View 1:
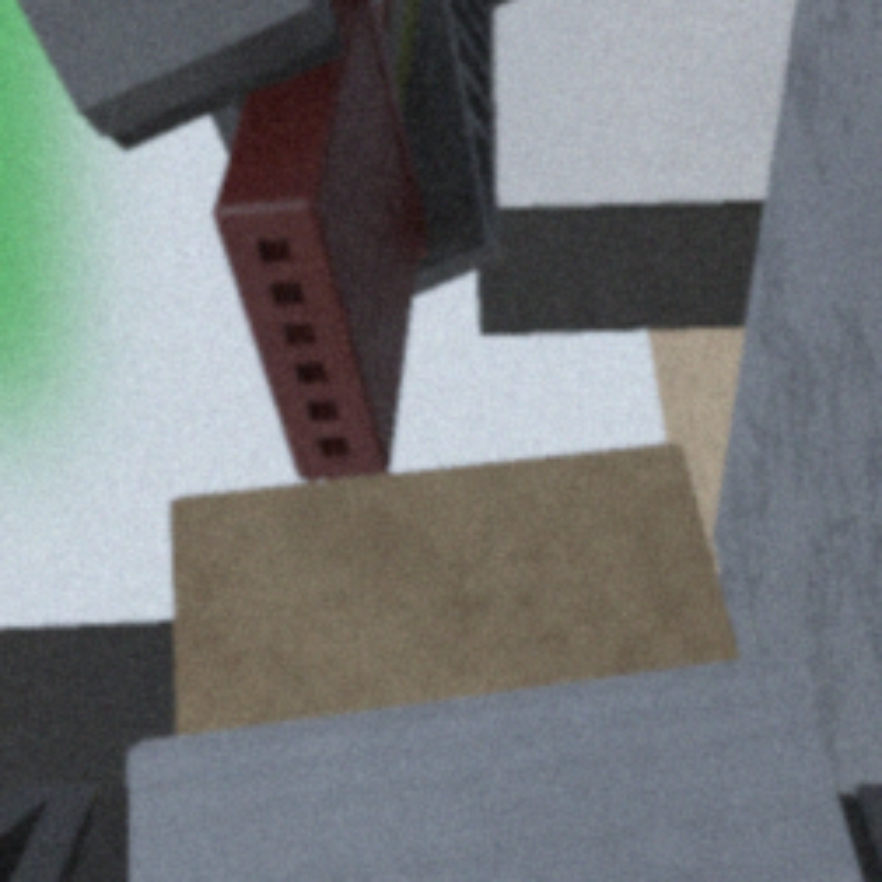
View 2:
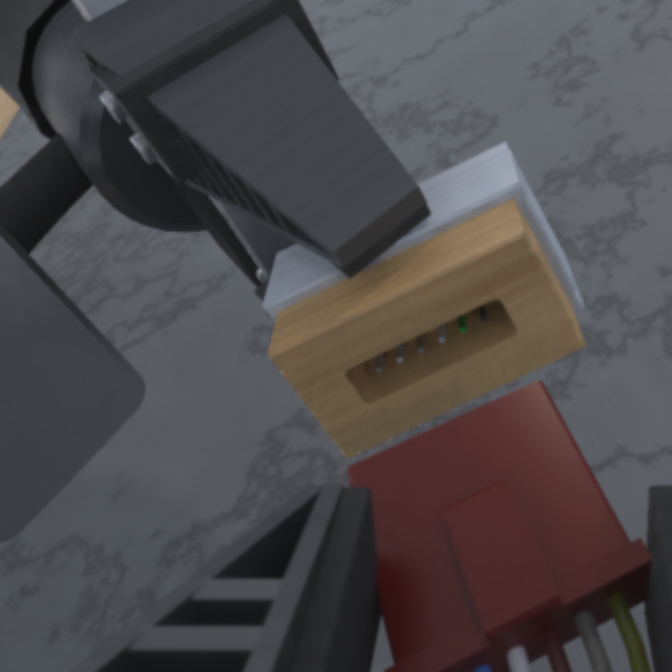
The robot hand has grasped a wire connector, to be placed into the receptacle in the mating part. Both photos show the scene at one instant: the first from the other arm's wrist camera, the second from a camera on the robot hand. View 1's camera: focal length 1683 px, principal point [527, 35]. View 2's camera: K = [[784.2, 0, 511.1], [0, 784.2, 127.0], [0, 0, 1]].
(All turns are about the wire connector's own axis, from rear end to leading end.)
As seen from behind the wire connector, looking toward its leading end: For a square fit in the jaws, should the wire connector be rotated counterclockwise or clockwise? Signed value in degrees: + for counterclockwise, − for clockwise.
-9

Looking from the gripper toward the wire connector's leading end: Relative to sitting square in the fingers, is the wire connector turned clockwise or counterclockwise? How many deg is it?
9 deg counterclockwise

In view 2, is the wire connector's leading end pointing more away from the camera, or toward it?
Away

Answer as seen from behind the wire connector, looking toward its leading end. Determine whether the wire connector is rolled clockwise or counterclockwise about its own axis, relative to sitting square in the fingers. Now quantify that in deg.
9 deg counterclockwise

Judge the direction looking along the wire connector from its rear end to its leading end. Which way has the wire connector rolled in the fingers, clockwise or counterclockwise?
Counterclockwise
